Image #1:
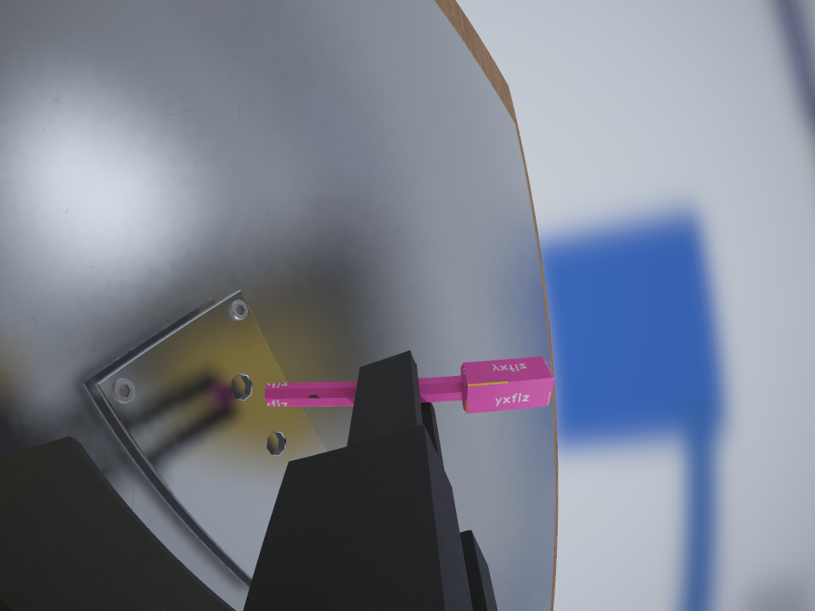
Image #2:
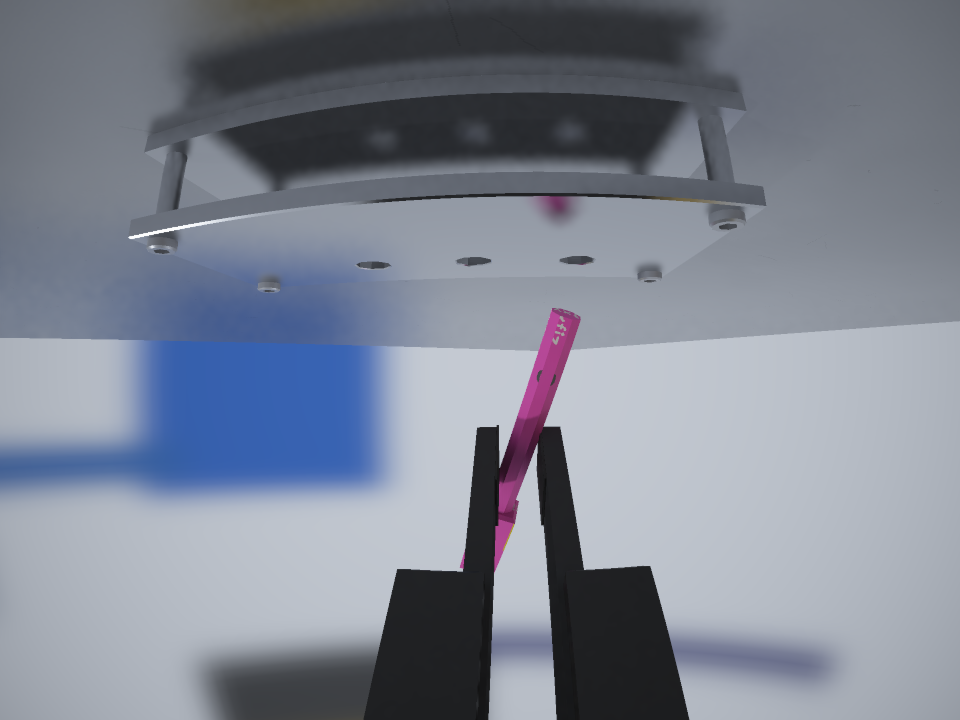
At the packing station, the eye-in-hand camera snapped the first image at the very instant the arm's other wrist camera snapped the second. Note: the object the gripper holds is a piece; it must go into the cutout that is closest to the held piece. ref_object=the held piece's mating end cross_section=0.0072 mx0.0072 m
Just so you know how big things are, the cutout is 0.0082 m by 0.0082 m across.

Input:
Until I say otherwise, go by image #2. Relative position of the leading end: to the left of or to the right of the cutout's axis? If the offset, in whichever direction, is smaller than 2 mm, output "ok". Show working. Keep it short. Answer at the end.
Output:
Leading end at (566,313), cutout at (577,260)
Gap along the axis ≈ 13.0 mm
Pushed straight in, it lands at (564,260)
Its miss has a component of 12.6 px to the left
Scale that way ≈ 4.12 px/mm
Offset = 12.6 / 4.12 = 3.1 mm
Answer: Left
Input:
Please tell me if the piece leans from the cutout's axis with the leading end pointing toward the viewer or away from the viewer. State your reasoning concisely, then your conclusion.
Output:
If it were straight, the piece would be seen about 82° from end-on
It's seen about 104° from end-on
Its tail end leans 104 - 82 = 22° away from the viewer, so its leading end points toward the viewer
Answer: Toward
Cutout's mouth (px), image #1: (241,387)
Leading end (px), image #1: (269,394)
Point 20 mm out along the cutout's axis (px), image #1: (278,386)
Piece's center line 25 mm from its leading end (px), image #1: (346,393)
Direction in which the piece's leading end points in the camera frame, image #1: [-1.00, 0.06, 0.04]
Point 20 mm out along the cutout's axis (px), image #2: (579,343)
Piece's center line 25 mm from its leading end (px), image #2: (536,404)
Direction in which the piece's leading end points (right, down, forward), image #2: [0.24, -0.89, -0.38]
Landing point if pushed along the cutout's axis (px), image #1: (246,394)
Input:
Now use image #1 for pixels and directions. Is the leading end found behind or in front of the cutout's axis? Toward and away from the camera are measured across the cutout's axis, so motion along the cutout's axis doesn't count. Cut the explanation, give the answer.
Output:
Behind
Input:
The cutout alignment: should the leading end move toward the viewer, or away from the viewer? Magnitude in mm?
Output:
1.8 mm toward
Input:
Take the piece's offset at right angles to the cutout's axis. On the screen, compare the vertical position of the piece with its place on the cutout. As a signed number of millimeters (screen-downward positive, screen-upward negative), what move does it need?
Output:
-2.5 mm
